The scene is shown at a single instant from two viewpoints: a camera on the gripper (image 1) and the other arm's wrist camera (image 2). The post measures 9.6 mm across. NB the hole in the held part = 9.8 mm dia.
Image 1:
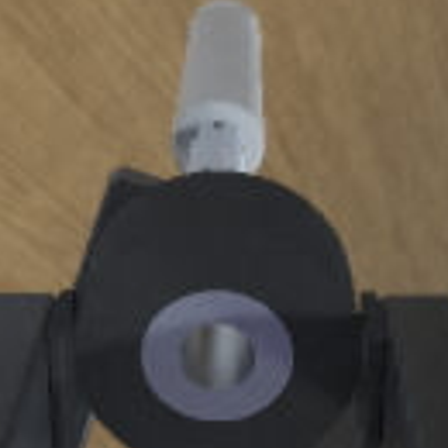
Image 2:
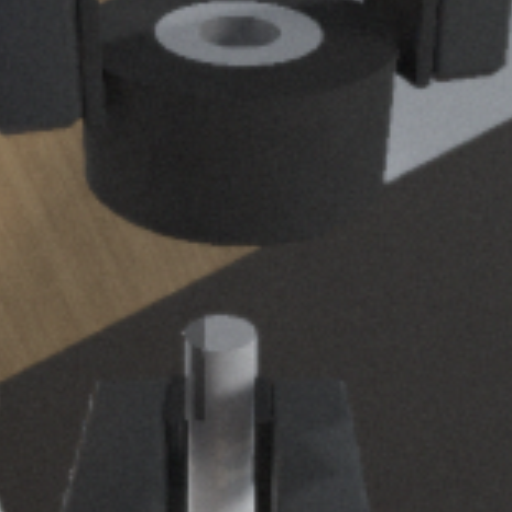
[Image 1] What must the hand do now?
Tilt the held part's rear end 5° toward the viewer, pivoting on its leading end. Shift the held part 2 mm to the left and 2 mm toward the viewer. Then guide it straight on.
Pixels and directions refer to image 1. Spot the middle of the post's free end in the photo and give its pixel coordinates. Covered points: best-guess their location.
(212, 218)
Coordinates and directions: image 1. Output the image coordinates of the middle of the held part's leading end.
(219, 289)
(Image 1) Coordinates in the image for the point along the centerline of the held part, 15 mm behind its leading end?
(217, 343)
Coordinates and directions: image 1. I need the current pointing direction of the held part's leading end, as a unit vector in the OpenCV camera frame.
[0.02, -0.46, 0.89]
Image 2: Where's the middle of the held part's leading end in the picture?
(234, 172)
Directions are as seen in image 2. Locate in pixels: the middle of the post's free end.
(220, 333)
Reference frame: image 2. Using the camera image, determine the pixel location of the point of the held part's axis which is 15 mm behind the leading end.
(237, 59)
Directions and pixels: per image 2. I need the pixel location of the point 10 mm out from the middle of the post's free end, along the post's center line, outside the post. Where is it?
(219, 267)
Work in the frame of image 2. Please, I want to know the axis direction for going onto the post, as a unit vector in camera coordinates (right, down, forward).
[0.00, 0.86, 0.51]
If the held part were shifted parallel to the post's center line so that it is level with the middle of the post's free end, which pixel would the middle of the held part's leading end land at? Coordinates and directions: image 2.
(235, 338)
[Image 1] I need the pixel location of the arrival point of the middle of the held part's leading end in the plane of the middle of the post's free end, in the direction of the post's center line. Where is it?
(222, 230)
